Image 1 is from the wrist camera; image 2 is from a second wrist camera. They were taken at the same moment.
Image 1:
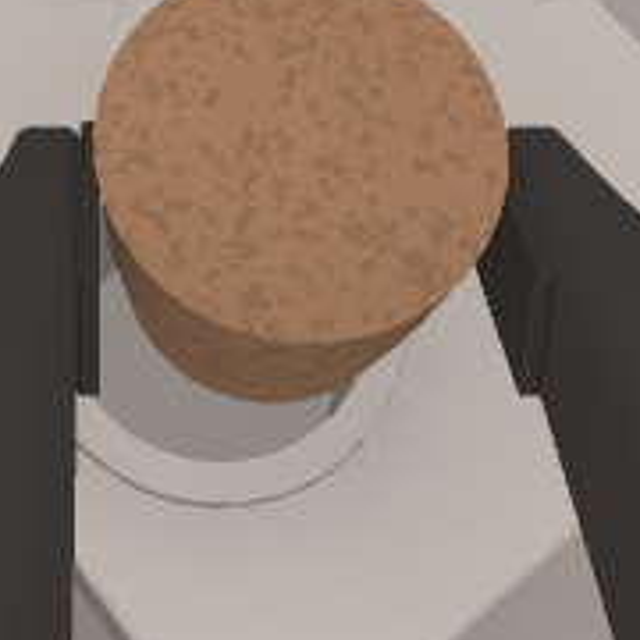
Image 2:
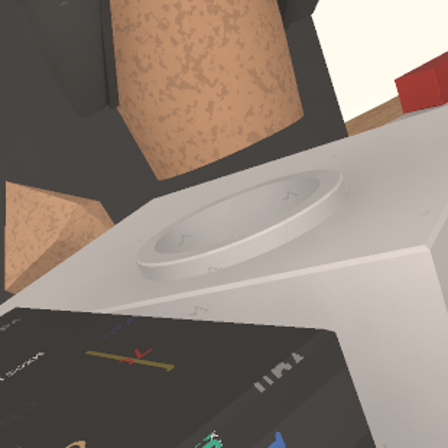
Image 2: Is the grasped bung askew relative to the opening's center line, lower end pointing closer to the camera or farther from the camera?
Closer

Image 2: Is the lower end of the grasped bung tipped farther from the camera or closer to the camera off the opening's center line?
Closer

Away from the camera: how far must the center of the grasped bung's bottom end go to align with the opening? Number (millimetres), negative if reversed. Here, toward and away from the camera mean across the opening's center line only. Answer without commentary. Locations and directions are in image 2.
-3

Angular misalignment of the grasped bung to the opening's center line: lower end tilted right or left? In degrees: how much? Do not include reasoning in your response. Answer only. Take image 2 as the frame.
1° right

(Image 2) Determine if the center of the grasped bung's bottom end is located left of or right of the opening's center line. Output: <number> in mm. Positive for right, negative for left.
3

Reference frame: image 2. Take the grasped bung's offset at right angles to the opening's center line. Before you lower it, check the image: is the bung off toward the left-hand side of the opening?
No
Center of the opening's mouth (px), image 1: (217, 304)
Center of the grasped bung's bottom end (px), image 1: (266, 260)
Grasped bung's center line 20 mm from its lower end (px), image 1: (287, 186)
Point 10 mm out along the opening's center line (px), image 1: (223, 278)
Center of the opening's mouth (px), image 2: (234, 214)
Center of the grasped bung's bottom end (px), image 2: (228, 147)
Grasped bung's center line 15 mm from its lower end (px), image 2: (195, 63)
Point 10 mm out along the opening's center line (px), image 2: (214, 161)
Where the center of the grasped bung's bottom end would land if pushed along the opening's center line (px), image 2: (250, 204)
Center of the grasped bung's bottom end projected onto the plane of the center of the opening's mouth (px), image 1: (257, 288)

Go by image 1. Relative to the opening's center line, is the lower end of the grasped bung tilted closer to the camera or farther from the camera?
Closer

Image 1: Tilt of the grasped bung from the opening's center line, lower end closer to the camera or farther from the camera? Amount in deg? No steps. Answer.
2° closer
